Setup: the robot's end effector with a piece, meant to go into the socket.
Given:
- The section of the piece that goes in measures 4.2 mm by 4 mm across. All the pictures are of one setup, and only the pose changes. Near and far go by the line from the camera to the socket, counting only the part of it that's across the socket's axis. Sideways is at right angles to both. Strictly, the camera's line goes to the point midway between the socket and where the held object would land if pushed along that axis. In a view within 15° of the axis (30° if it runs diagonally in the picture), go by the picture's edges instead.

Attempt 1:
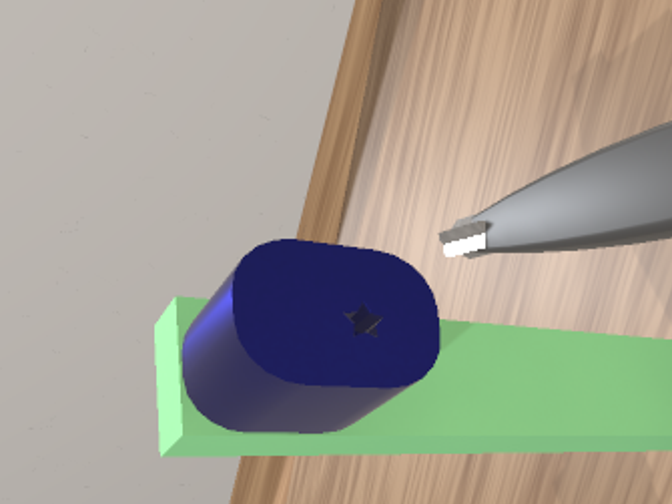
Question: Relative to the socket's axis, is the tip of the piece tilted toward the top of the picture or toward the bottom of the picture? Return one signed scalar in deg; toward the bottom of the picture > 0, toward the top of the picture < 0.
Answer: -14
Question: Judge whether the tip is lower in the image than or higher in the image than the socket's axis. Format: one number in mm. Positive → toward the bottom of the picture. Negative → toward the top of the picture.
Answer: 1.6
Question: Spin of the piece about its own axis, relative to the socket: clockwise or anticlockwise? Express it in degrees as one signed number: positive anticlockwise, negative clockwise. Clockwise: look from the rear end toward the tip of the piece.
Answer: 3

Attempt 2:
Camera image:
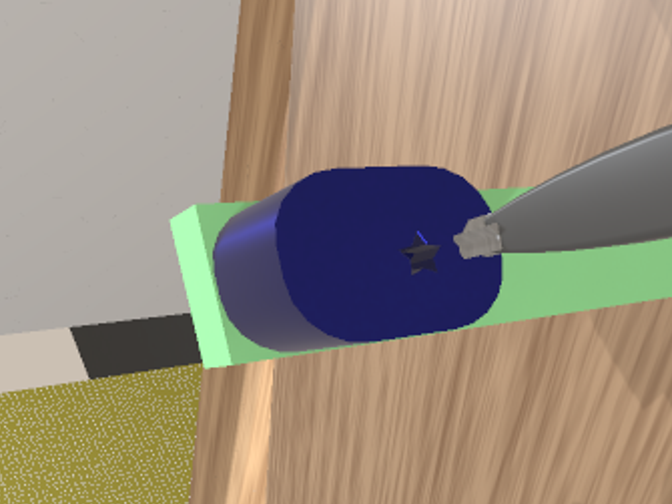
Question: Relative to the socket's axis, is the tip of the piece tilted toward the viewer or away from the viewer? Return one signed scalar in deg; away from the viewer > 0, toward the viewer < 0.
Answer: 0
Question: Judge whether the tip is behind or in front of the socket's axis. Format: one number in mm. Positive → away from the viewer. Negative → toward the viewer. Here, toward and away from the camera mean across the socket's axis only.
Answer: 0.0
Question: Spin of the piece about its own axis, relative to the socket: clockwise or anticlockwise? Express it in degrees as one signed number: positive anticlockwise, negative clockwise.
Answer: 0

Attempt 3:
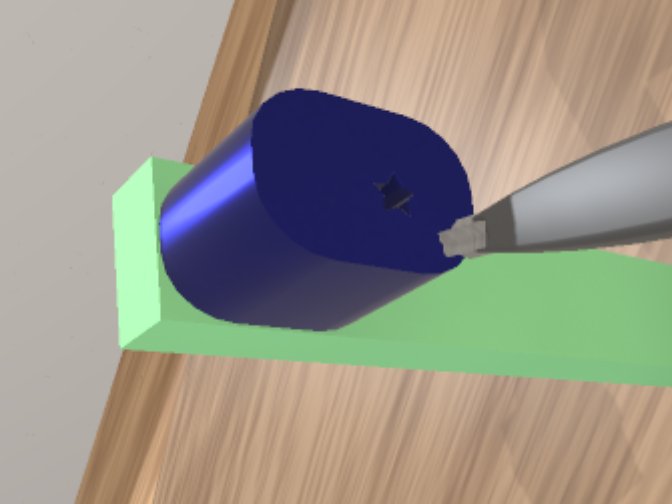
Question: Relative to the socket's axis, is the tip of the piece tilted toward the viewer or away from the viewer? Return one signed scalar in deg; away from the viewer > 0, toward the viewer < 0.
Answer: 13
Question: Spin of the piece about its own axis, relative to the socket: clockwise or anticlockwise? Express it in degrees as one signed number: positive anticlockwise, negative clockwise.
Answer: 3

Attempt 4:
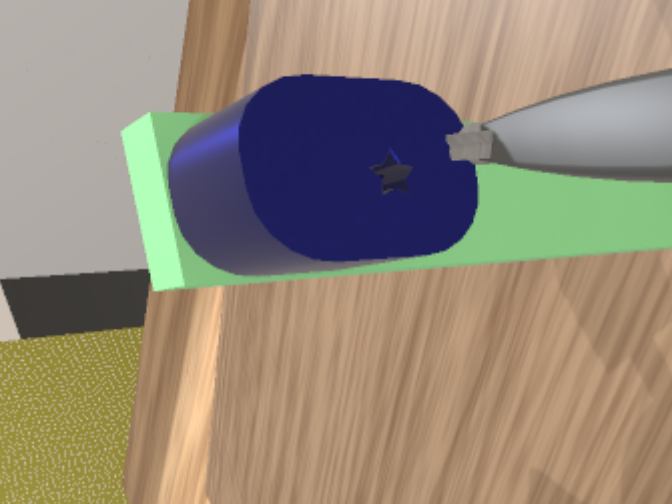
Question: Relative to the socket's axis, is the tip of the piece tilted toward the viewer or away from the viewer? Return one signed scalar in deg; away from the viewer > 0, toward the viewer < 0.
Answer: 5
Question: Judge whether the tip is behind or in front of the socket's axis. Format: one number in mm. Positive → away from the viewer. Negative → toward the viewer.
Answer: 3.6
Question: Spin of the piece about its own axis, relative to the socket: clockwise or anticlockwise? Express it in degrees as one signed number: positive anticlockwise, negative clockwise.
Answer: -10

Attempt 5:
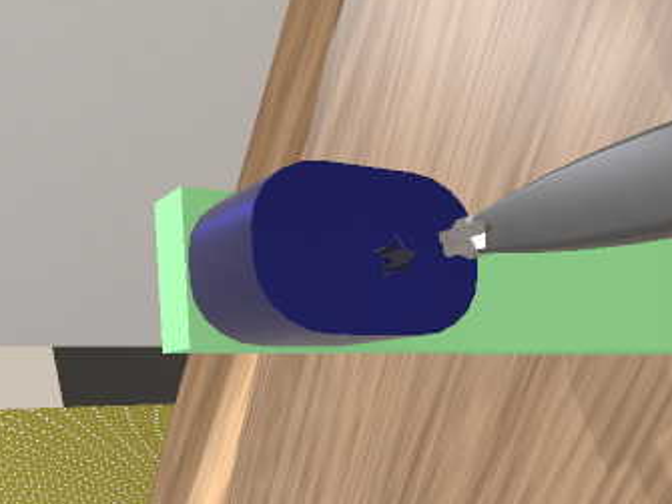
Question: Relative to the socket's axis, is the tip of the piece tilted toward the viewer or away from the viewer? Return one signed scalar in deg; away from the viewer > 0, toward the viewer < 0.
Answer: 0
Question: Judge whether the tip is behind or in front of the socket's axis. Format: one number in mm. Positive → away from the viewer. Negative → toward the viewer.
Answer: 0.0
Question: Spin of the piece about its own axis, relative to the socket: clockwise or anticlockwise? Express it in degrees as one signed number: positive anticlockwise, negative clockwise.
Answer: 0

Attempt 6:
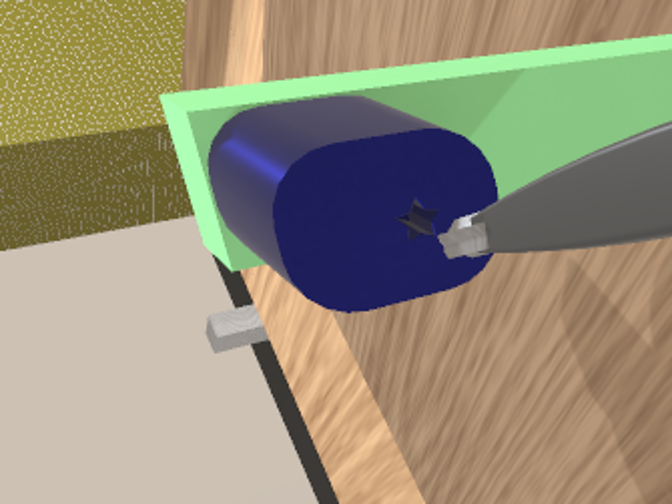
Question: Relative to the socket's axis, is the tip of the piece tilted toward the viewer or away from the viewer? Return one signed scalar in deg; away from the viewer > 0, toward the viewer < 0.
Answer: 9
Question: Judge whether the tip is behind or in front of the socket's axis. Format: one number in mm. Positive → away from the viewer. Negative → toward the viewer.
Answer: -1.6
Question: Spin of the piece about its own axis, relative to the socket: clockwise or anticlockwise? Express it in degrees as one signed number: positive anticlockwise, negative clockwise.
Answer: -11

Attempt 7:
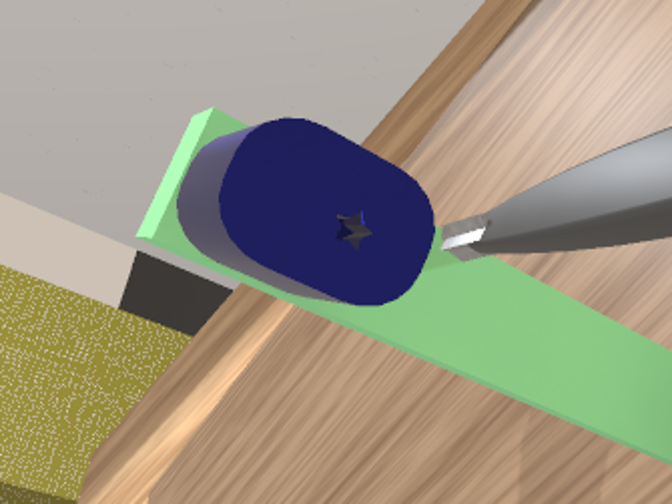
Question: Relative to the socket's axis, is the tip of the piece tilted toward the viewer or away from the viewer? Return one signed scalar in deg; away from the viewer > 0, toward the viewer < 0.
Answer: -4
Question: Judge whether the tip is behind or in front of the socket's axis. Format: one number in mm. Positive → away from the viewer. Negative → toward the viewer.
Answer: 0.2
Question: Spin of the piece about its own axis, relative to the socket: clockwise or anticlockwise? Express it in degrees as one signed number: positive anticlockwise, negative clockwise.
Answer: -2

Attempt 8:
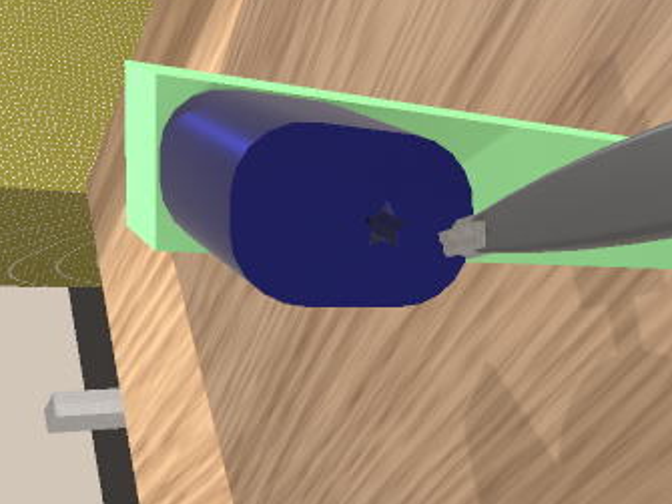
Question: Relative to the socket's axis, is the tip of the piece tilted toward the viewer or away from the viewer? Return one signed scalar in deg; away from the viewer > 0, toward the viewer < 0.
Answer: 9
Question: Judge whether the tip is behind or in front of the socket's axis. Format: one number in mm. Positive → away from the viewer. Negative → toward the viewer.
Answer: 3.3
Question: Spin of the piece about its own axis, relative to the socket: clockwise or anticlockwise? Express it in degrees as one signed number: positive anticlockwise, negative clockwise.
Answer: -2
